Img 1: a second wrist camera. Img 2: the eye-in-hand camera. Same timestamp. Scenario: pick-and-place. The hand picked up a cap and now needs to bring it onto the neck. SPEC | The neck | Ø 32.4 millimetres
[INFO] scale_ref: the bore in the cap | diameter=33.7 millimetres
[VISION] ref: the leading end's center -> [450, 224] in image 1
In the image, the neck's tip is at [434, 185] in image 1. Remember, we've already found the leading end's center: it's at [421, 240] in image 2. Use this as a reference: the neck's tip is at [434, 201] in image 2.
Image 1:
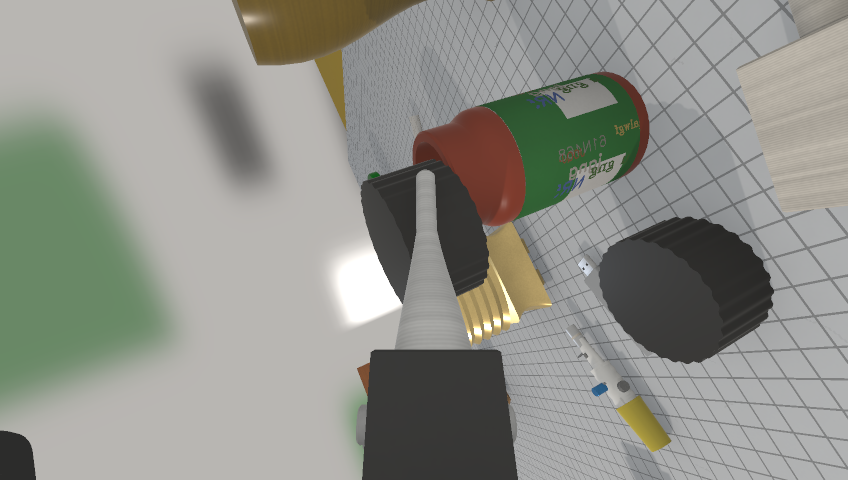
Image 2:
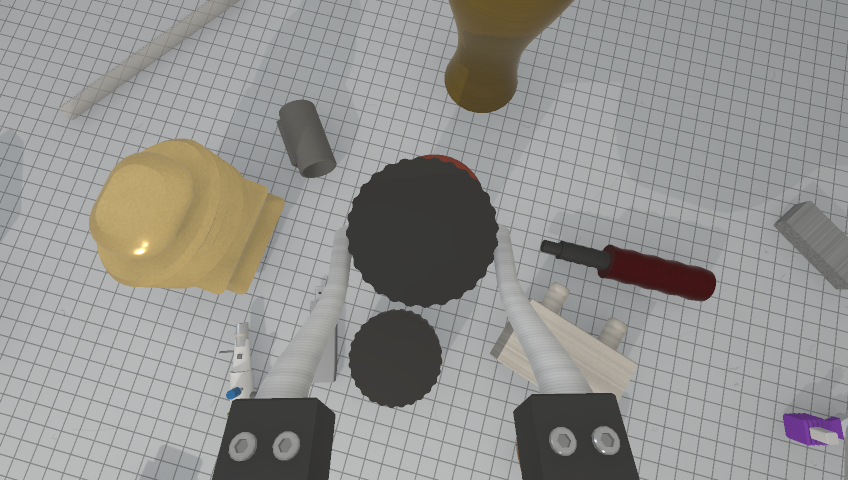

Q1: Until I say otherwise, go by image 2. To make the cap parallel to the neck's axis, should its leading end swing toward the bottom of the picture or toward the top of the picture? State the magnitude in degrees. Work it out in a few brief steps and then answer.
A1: Leading end at [421, 240]
20 mm back along its center line: [422, 230]
If it were straight, that would be at [421, 228]
The difference has a component of 1.8 px toward the bottom of the picture
At about 3.81 px/mm, that's 1.8 / 3.81 = 0.5 mm
Its tail end leans asin(0.5 / 20) = 1° that way, so its leading end points toward the top of the picture
Final answer: down, 1 degree

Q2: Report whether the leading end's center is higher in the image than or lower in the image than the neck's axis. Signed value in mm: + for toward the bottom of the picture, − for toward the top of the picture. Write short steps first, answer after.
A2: Leading end at [421, 240], neck at [434, 201]
Gap along the axis ≈ 0.8 mm
Pushed straight on, it lands at [421, 240]
Its miss has a component of 38.6 px toward the bottom of the picture
Scale that way ≈ 3.1 px/mm
Offset = 38.6 / 3.1 = 12.5 mm
Final answer: 12.5

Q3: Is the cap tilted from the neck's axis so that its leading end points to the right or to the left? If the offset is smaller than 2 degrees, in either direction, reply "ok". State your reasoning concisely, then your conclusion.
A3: Leading end at [421, 240]
20 mm back along its center line: [422, 230]
If it were straight, that would be at [421, 228]
The difference has a component of 1.5 px to the right
At about 3.87 px/mm, that's 1.5 / 3.87 = 0.4 mm
Its tail end leans asin(0.4 / 20) = 1° that way, so its leading end points to the left
Final answer: ok
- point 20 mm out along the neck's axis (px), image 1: [372, 206]
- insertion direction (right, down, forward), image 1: [0.90, -0.34, 0.28]
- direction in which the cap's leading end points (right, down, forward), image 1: [0.88, -0.35, 0.31]
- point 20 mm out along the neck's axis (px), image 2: [436, 182]
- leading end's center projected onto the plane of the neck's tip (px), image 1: [452, 223]
